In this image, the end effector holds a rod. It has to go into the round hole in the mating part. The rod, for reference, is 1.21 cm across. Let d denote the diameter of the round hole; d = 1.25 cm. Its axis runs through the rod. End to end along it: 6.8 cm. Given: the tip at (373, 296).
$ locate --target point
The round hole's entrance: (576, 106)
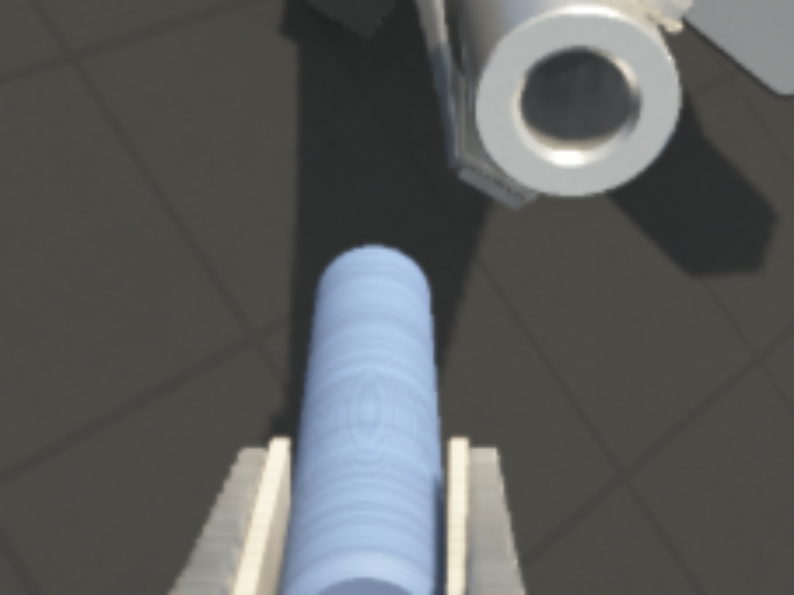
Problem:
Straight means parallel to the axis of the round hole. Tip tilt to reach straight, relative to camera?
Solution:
12° toward the camera.
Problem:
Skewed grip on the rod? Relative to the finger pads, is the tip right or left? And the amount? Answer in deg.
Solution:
Left, 3°
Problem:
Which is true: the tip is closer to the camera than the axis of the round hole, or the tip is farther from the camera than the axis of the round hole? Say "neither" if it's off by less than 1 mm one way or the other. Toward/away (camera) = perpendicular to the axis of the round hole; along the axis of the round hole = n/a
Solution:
Farther
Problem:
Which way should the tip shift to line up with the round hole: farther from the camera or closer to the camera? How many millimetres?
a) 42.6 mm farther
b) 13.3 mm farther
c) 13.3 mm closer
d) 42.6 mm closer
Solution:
c
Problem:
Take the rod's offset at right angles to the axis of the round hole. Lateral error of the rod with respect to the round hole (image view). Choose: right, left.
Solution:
Left
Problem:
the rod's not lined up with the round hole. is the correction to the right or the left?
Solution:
to the right
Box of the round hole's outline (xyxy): [520, 54, 632, 156]
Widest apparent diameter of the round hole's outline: 113 px
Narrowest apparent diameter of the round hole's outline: 101 px
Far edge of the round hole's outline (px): (582, 156)
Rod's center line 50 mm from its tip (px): (366, 517)
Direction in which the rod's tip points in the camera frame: [-0.06, -0.26, 0.96]
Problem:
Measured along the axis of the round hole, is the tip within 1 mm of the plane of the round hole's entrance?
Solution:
No
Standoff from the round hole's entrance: 11.2 mm
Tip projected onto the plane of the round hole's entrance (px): (371, 244)
